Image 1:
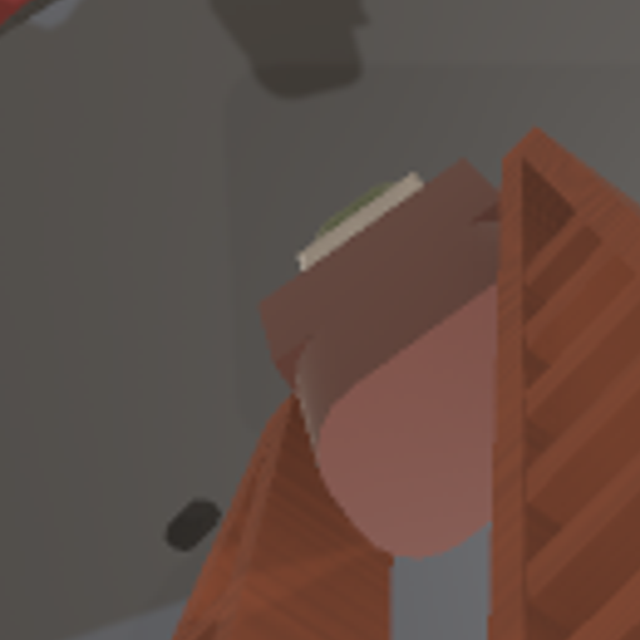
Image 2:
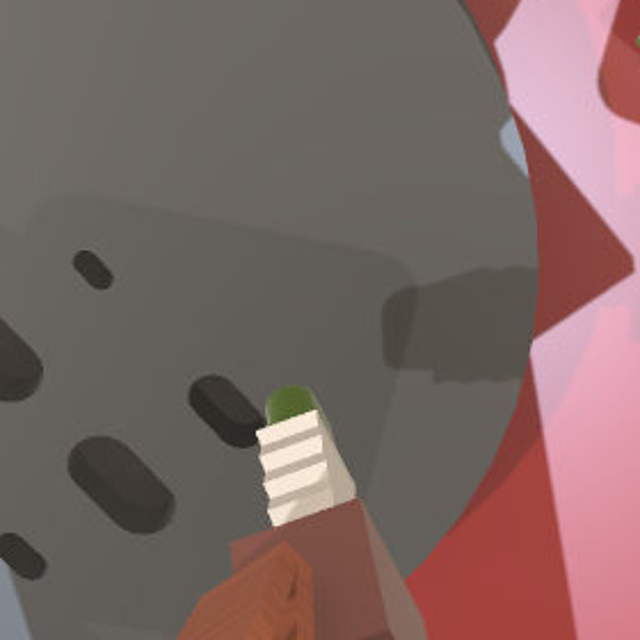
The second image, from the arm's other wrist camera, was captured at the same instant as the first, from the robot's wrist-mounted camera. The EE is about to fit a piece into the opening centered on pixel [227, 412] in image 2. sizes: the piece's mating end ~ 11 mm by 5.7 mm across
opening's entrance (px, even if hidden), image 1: (459, 230)
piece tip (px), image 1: (366, 225)
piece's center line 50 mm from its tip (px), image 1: (475, 414)
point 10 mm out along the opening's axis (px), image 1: (459, 275)
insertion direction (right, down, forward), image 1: [0.01, -0.32, 0.95]
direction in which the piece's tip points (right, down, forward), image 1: [-0.20, -0.11, 0.97]
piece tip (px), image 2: (298, 417)
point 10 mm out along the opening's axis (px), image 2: (221, 459)
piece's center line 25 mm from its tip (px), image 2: (334, 606)
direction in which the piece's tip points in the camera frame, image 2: [-0.16, -0.55, 0.82]
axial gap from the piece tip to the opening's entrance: 12.9 mm
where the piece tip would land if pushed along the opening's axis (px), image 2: (300, 358)
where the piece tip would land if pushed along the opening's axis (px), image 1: (373, 169)
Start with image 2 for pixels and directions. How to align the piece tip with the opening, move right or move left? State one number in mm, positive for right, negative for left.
-8.3
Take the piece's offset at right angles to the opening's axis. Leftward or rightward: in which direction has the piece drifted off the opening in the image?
Rightward
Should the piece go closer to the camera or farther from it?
Farther
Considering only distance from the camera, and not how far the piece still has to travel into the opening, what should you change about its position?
Move it farther from the camera
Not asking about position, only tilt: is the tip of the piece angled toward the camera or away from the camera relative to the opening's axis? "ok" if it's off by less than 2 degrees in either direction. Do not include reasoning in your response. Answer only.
toward
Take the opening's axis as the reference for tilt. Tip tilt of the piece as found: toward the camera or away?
As found, the tip is tilted 14° toward the camera.
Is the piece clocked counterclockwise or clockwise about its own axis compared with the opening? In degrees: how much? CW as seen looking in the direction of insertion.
clockwise, 18 degrees
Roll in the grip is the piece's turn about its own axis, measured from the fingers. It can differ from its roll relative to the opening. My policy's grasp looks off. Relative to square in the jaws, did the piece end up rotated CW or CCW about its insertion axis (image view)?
CW
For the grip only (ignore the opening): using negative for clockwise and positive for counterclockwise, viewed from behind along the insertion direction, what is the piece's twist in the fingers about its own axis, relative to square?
-19°
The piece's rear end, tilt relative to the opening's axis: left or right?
right
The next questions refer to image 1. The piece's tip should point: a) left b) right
b
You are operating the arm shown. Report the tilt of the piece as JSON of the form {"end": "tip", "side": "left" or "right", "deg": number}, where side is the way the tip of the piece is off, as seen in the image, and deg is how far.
{"end": "tip", "side": "left", "deg": 11}
